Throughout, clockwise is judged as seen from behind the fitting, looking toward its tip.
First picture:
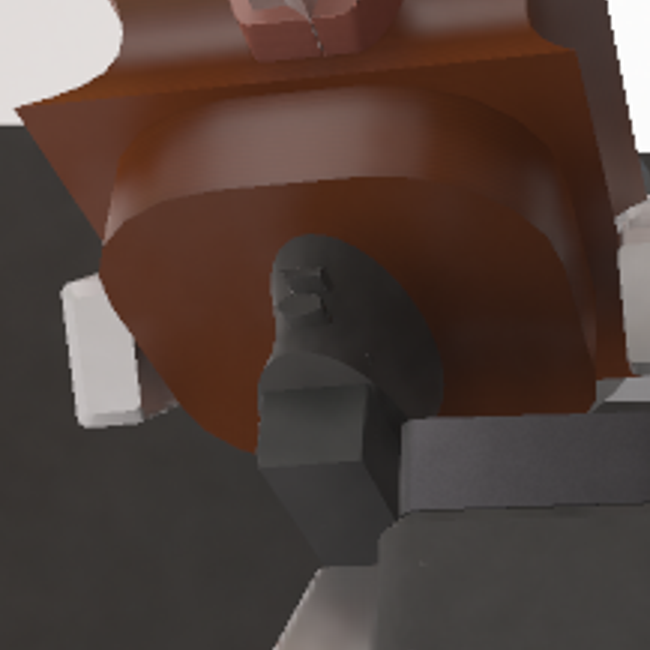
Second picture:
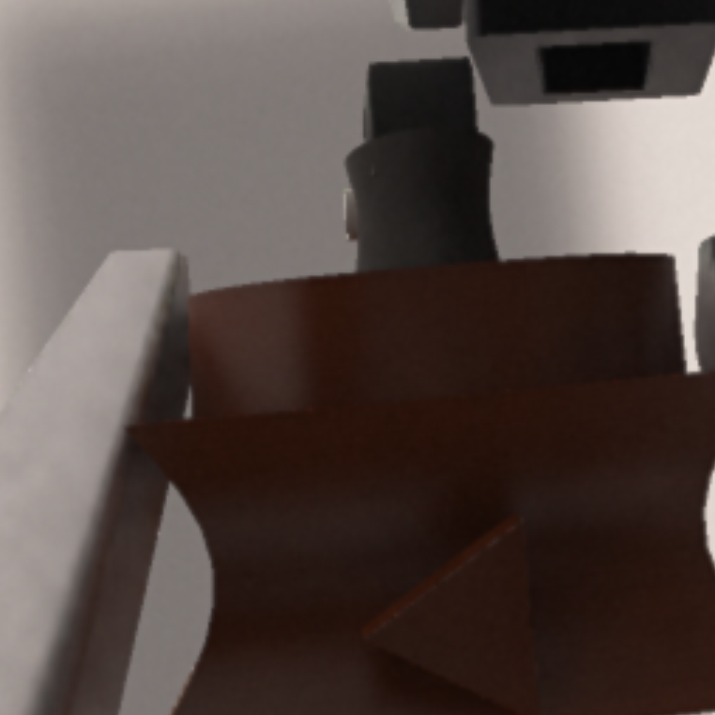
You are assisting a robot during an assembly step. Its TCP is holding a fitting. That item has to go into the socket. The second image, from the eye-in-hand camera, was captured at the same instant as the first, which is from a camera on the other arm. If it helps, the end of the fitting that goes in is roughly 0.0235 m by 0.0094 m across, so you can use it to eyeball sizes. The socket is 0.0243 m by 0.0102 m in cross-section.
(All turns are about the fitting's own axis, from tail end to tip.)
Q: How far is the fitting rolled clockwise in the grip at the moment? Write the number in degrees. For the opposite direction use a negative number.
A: 4

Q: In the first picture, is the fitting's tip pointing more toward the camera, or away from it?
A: toward
